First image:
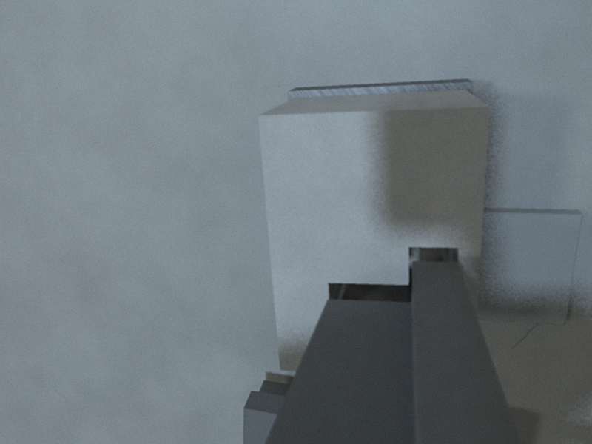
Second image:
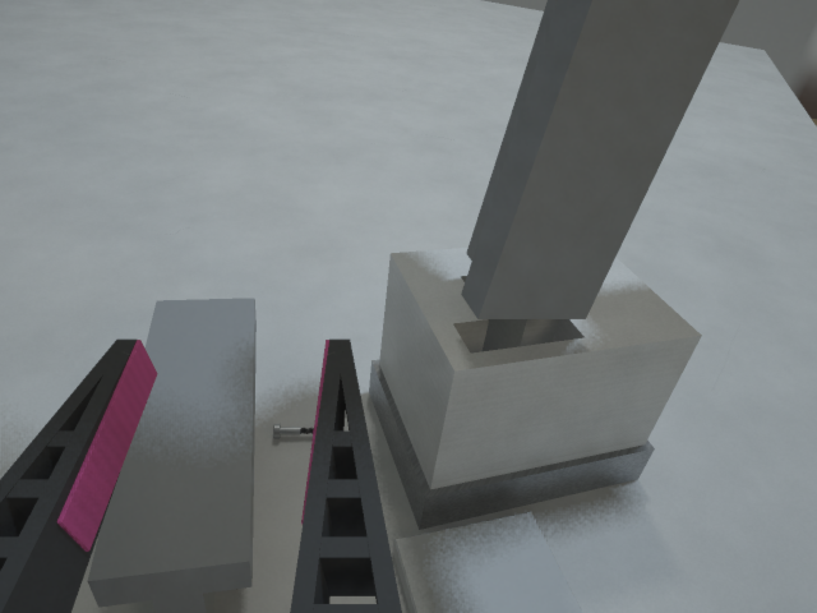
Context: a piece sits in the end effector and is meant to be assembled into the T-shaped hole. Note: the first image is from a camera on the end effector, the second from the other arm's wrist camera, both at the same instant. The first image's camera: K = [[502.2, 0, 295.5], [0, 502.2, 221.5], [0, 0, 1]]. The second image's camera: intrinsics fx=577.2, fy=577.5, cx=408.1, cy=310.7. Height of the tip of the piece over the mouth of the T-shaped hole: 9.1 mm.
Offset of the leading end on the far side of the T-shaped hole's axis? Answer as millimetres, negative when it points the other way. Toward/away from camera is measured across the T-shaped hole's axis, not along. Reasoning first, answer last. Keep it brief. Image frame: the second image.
The second image: leading end at (506, 284), T-shaped hole at (502, 307)
The first image: leading end at (390, 321), T-shaped hole at (391, 304)
Let g be the gap along the axis, d the offset away from the second image's camera, and s the offset to the right in the second image
s ≈ -0.5 mm
In the second image it looks 7.4 mm out along the axis: 0.83 g + 0.56 d = 7.4
In the first image it looks 0.0 mm across the axis (right is positive): -0.86 d + 0.52 s = 0.0
Solving: g = 9.1 mm, d = -0.3 mm
So: -0.3
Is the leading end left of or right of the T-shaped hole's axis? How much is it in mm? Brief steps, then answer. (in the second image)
Leading end at (506, 284), T-shaped hole at (502, 307)
Gap along the axis ≈ 9.1 mm
Pushed straight in, it lands at (500, 307)
Its miss has a component of 1.6 px left
Scale that way ≈ 3.09 px/mm
Offset = 1.6 / 3.09 = 0.5 mm
So: 0.5 mm left
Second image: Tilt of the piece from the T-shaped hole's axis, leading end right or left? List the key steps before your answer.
Leading end at (506, 284)
50 mm back along its center line: (564, 129)
If it were straight, that would be at (544, 128)
The difference has a component of 19.6 px right
At about 3.78 px/mm, that's 19.6 / 3.78 = 5.2 mm
Its tail end leans asin(5.2 / 50) = 6° that way, so its leading end points left
So: left
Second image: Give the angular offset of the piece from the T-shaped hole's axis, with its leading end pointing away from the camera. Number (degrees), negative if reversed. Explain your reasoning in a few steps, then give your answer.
If it were straight, the piece would be seen about 58° from end-on
It's seen about 63° from end-on
Its tail end leans 63 - 58 = 5° away from the camera, so its leading end points towards the camera
So: -5
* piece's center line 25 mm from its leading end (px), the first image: (387, 360)
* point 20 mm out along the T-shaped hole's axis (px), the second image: (515, 254)
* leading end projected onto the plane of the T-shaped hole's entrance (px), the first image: (391, 306)
